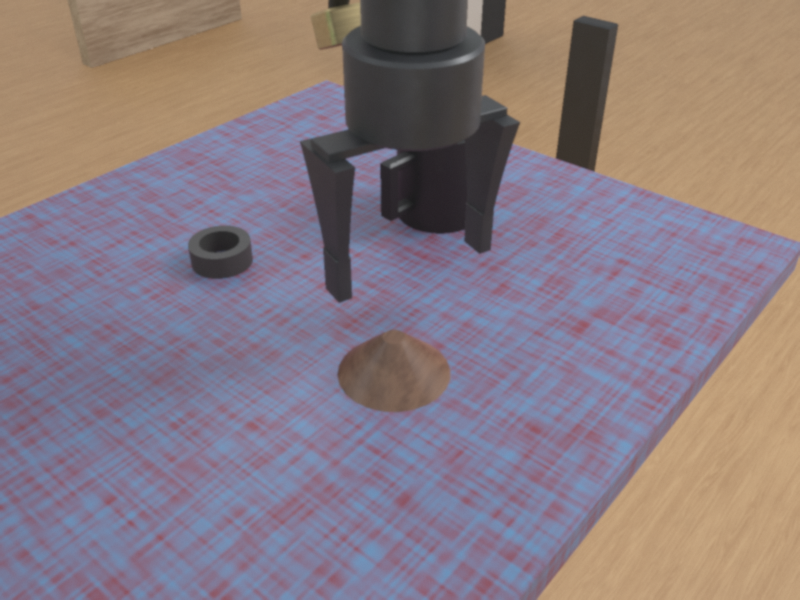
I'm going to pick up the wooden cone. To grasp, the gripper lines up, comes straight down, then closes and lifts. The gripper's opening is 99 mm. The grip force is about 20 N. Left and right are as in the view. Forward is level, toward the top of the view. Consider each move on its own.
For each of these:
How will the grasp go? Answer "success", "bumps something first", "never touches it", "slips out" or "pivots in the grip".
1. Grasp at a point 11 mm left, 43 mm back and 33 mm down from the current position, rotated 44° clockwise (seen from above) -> slips out
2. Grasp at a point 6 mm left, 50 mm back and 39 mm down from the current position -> slips out
